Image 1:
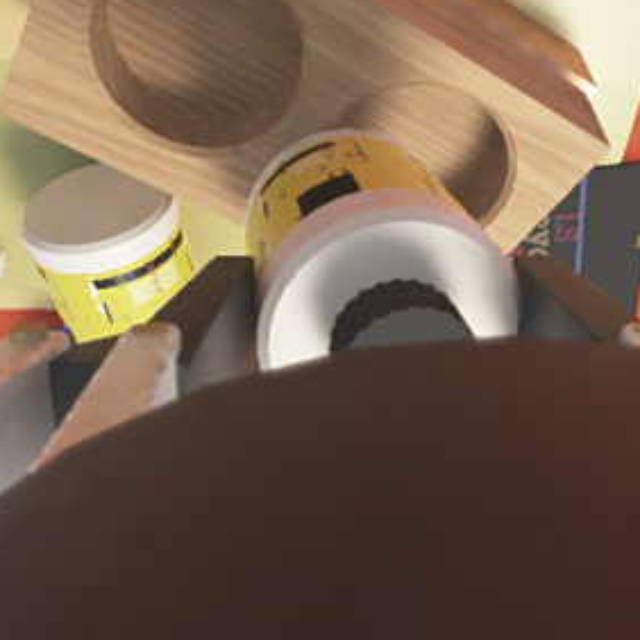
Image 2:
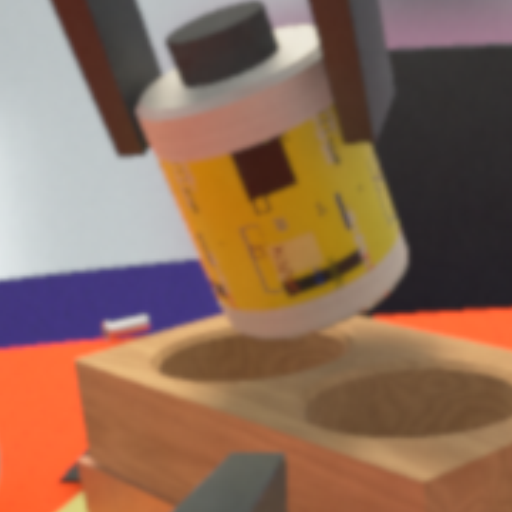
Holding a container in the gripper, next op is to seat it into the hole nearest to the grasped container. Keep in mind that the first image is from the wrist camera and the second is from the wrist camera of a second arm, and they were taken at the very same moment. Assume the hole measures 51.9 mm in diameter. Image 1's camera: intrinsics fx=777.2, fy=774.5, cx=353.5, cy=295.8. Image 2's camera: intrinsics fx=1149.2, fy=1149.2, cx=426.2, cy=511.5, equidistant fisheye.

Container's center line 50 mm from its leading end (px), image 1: (379, 305)
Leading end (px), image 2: (318, 288)
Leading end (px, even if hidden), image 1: (342, 224)
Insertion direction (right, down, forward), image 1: [0.00, -0.68, 0.74]
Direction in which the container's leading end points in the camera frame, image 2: [0.28, 0.73, 0.62]
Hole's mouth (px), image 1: (413, 176)
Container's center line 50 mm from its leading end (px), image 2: (252, 121)
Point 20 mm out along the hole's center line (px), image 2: (244, 278)
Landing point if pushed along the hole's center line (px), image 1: (343, 189)
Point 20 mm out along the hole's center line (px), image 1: (418, 220)
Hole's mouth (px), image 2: (251, 349)
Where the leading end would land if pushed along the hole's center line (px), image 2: (323, 345)

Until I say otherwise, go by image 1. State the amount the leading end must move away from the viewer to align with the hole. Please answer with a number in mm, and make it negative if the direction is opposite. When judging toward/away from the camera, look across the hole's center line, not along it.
-3

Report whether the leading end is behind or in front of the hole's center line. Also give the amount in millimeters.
Behind, 3 mm

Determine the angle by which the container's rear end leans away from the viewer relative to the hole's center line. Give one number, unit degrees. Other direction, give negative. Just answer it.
-17.4

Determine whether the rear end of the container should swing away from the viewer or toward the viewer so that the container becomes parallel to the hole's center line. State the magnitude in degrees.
Away, 17.4 degrees

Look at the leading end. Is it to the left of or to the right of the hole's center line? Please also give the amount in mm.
Left, 19 mm

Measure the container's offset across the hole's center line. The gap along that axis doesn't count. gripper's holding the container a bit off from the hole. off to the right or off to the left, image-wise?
to the left

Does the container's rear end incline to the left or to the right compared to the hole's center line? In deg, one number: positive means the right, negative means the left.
+10.4

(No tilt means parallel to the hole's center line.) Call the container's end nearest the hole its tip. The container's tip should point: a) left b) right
b
